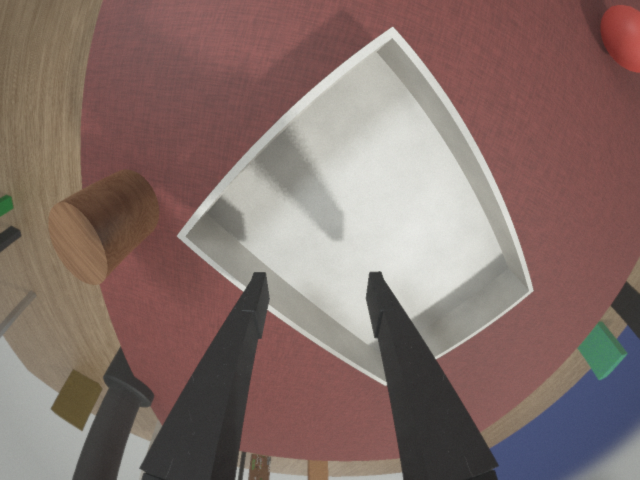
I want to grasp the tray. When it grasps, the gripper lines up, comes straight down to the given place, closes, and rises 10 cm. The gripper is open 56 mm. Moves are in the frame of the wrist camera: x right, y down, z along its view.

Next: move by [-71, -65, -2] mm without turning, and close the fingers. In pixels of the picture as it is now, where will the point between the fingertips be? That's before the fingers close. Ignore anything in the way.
[199, 174]

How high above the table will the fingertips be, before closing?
9 mm

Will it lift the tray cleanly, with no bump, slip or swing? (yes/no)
no
